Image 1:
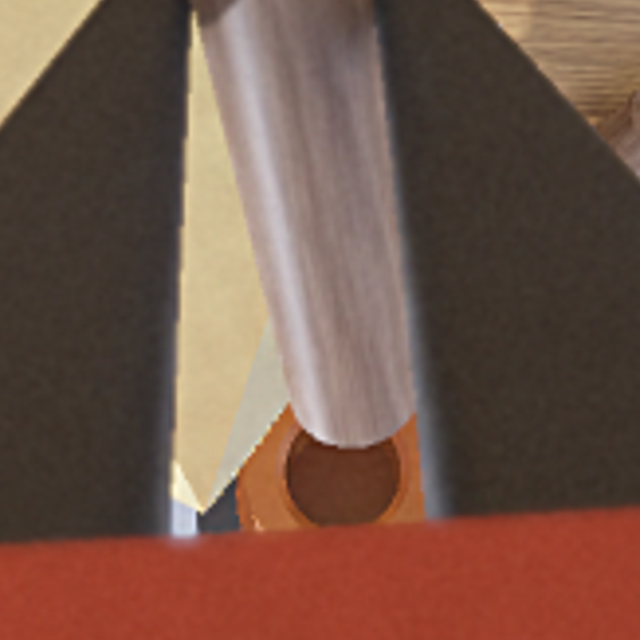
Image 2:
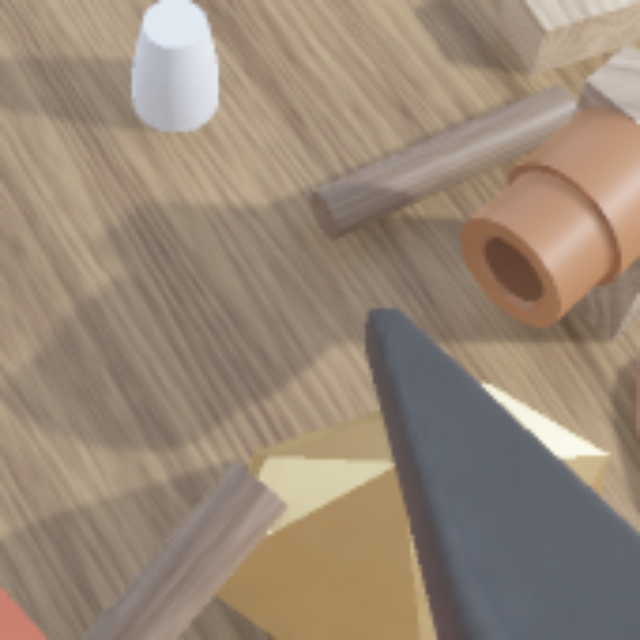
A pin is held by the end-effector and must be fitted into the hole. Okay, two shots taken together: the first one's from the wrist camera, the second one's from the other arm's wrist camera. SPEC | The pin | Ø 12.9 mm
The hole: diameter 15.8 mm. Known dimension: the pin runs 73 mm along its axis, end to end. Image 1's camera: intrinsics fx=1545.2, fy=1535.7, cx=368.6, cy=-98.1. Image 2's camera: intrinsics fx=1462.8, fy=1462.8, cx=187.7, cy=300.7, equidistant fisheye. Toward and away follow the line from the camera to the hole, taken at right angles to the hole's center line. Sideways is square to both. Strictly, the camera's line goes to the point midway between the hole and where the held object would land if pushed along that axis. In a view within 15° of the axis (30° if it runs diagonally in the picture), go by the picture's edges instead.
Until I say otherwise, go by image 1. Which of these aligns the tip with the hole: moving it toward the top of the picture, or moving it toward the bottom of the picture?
Up

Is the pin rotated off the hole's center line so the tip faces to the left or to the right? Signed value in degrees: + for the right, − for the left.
+6

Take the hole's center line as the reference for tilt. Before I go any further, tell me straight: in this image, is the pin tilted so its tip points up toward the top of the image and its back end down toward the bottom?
No
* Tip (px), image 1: [354, 384]
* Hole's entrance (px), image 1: [343, 468]
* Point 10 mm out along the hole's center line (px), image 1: [343, 455]
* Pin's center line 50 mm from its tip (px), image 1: [293, 51]
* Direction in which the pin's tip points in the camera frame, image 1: [0.08, 0.71, 0.70]
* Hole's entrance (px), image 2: [509, 273]
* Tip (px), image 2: [261, 483]
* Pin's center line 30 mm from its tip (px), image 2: [153, 610]
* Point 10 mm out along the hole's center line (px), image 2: [476, 303]
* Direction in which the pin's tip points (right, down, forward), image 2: [0.65, -0.76, 0.08]
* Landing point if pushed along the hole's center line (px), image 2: [511, 264]
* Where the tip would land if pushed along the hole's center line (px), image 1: [346, 492]

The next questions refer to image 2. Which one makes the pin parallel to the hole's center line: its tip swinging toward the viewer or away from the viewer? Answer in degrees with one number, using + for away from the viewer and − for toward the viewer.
+15

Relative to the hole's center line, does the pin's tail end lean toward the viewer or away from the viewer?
Away
